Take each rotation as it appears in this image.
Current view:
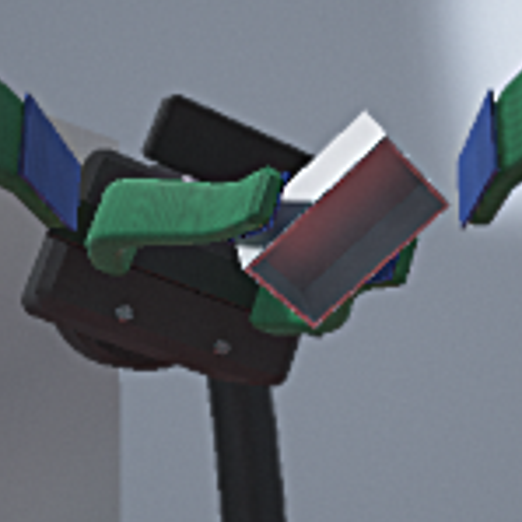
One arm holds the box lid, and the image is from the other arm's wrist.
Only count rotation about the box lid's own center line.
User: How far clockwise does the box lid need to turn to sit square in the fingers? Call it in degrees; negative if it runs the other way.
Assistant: -19.1
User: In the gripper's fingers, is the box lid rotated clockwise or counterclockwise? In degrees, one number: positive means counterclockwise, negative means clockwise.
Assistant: -19.1
